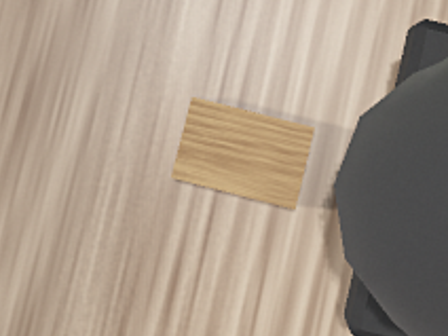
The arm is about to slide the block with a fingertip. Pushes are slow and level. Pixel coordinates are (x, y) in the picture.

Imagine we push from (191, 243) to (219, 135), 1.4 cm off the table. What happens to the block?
It slides, and turns clockwise by about 25° (seen from above).
